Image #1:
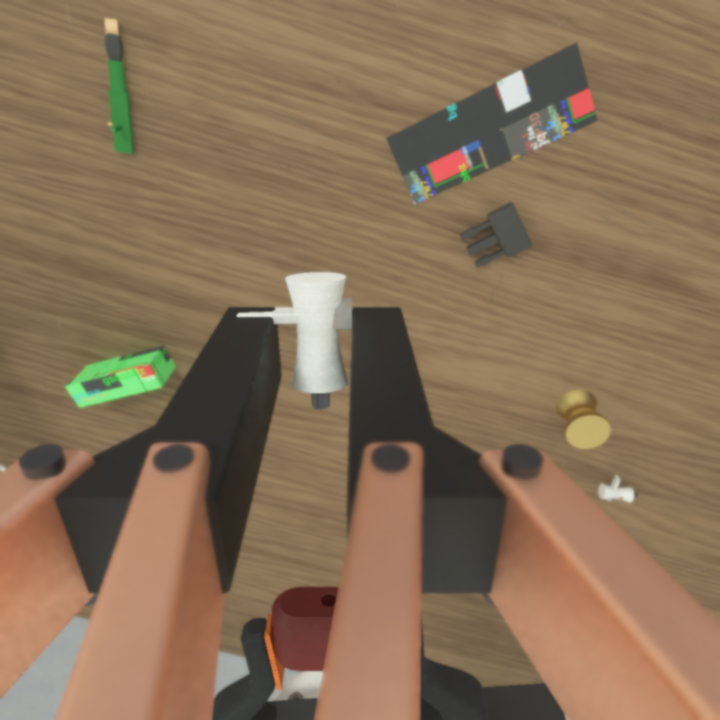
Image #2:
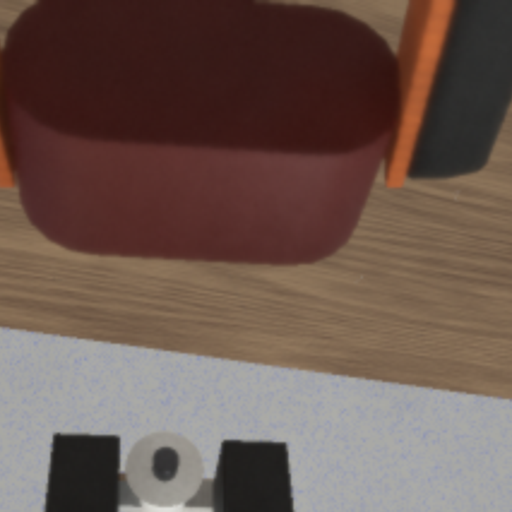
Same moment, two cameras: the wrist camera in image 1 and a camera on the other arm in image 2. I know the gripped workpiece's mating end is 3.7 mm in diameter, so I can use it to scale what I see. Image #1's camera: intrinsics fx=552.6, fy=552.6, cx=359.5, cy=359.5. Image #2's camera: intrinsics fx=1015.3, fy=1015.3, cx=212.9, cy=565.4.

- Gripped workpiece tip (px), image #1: [320, 405]
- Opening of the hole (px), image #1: [328, 599]
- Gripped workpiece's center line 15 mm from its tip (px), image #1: [318, 334]
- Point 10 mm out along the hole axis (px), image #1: [327, 568]
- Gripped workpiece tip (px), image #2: [166, 458]
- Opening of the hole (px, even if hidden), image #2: [196, 203]
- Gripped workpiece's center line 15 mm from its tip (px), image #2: [162, 487]
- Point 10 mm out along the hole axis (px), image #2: [188, 267]
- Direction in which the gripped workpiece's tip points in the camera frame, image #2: [0.08, -0.19, -0.98]
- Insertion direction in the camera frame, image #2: [0.10, -0.28, -0.95]
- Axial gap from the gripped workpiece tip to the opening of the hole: 55 mm
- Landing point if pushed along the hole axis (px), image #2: [199, 217]
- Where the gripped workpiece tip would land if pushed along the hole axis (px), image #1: [327, 604]

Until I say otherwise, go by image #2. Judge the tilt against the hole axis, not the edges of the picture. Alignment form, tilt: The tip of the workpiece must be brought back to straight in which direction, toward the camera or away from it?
The tip must be brought back 6° away from the camera.

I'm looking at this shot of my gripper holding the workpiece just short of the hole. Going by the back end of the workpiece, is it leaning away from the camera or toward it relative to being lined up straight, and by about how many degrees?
Away from the camera, 6°

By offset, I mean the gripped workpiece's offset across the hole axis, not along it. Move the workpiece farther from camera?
Yes

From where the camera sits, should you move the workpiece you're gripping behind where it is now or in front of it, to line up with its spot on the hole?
Behind
